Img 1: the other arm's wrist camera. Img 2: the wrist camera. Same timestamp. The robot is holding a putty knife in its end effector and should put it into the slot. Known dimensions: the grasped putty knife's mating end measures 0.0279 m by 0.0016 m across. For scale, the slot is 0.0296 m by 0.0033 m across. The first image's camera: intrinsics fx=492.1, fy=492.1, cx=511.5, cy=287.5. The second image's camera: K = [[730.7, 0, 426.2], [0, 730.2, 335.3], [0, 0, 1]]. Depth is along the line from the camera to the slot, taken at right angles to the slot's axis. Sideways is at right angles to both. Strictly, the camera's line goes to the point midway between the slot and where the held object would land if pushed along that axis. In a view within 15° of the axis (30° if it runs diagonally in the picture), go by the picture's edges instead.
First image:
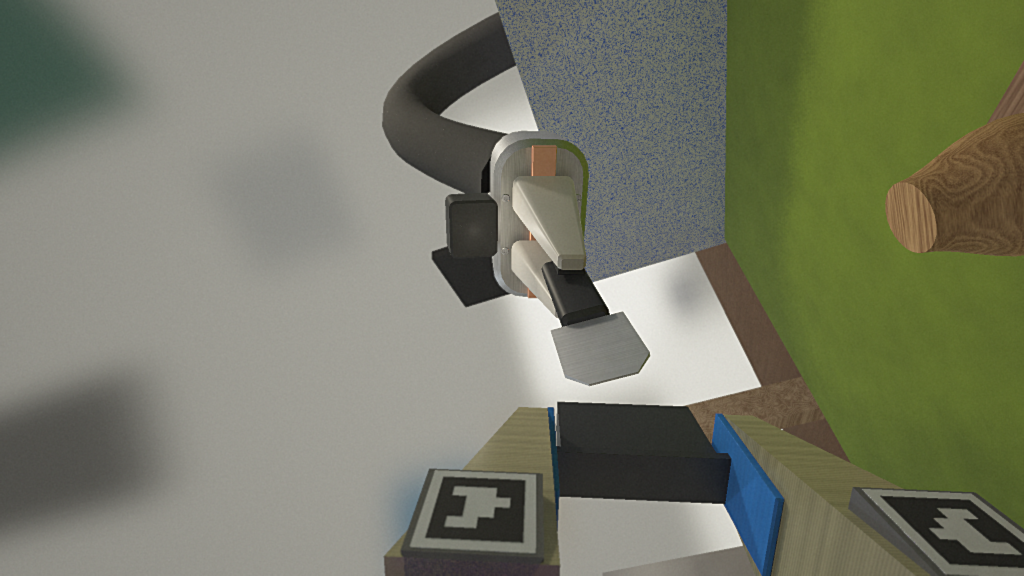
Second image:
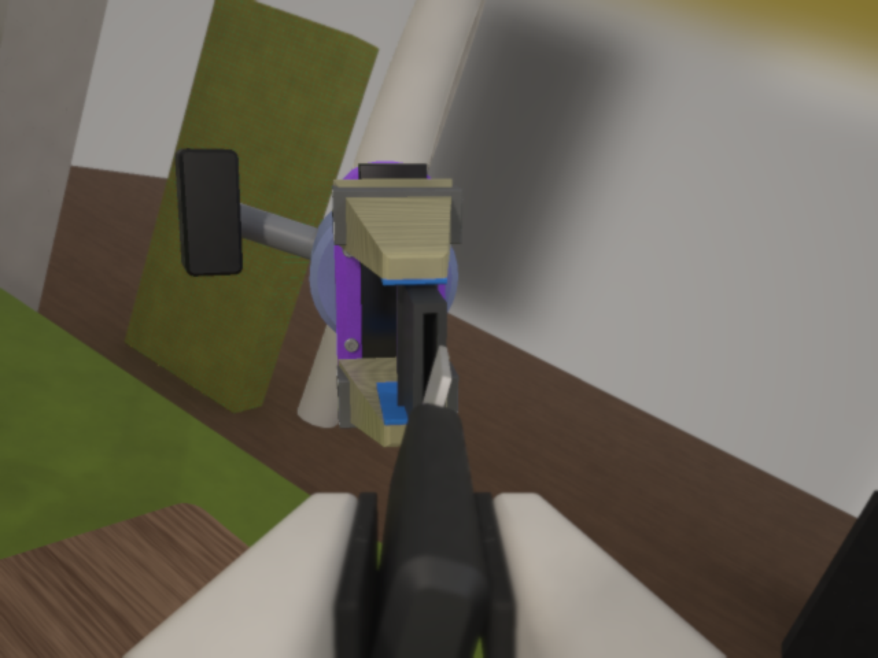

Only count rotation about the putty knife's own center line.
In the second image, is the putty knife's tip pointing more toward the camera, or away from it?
away
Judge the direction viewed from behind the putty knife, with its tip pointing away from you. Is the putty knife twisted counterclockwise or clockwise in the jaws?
clockwise
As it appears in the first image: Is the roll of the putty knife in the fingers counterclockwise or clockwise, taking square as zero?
counterclockwise
